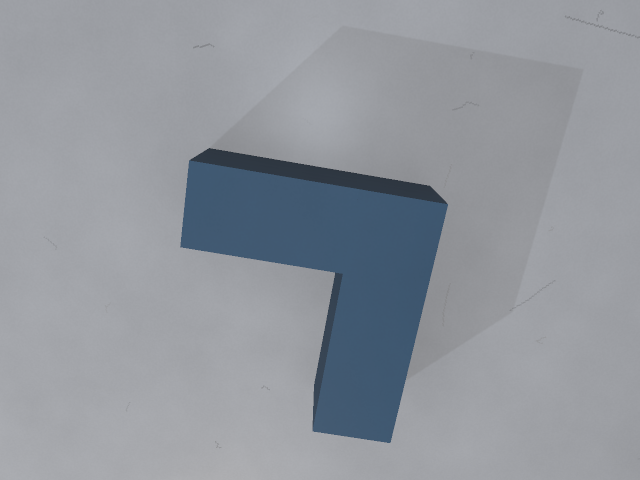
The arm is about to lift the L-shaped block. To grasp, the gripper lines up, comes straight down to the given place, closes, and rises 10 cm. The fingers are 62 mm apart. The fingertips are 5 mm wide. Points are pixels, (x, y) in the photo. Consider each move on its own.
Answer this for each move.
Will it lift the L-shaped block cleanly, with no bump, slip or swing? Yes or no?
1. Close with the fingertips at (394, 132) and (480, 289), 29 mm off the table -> No
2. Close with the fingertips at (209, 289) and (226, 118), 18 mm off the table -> Yes
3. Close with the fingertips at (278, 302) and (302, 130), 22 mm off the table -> Yes
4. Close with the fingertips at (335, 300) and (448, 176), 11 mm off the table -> No
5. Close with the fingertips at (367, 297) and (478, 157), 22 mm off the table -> No
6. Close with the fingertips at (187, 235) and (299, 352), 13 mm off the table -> No
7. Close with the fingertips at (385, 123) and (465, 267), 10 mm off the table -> No
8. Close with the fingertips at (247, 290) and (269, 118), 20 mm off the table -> Yes
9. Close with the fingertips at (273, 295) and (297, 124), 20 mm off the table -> Yes
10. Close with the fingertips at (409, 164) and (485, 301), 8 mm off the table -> No
